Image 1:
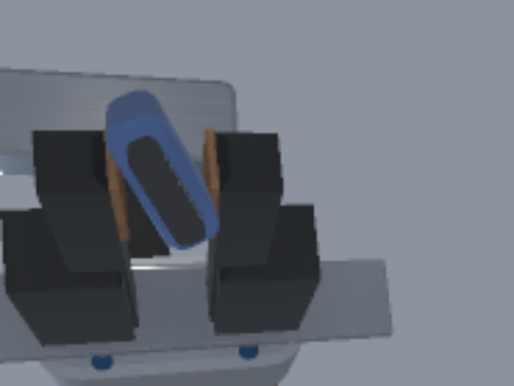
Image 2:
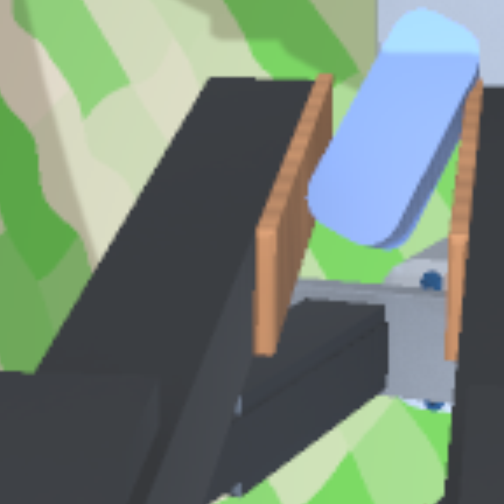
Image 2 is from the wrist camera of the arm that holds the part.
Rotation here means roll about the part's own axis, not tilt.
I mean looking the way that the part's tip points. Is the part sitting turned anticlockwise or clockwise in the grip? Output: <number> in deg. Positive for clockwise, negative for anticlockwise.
25
